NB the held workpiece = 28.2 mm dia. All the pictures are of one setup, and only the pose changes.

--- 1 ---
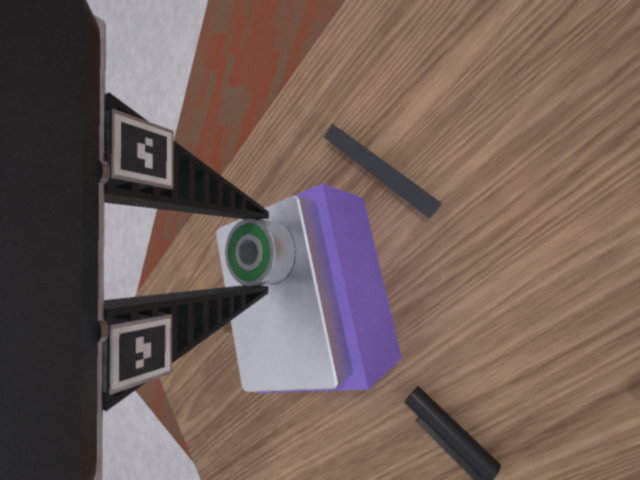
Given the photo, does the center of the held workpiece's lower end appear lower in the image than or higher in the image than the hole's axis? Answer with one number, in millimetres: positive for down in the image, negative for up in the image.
0
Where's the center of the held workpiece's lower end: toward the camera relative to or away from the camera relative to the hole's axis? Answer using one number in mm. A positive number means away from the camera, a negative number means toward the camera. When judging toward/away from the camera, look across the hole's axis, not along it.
0
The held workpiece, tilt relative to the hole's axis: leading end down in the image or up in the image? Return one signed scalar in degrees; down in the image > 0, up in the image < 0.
0
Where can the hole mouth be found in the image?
[270, 252]
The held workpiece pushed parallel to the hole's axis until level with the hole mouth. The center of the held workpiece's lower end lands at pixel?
[270, 252]

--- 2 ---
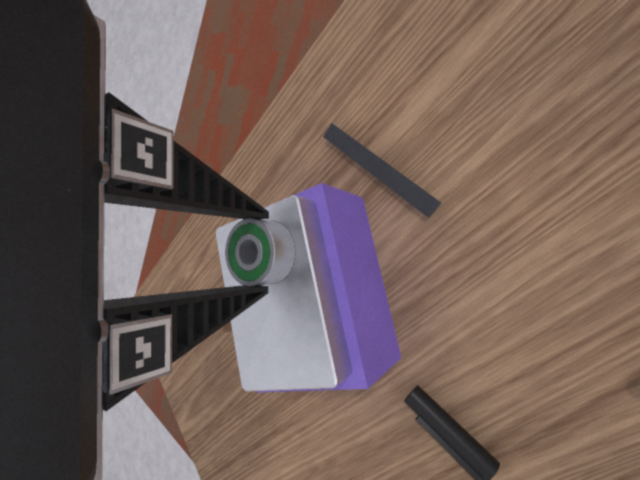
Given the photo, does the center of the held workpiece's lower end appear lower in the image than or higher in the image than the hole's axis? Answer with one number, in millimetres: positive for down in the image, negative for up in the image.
0
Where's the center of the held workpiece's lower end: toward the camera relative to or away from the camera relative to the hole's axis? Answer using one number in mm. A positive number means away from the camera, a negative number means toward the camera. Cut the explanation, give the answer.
0
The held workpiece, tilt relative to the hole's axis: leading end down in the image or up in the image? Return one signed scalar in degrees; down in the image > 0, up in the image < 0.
0
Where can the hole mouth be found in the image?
[269, 252]
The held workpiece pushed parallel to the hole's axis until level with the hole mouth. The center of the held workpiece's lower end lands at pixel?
[270, 252]
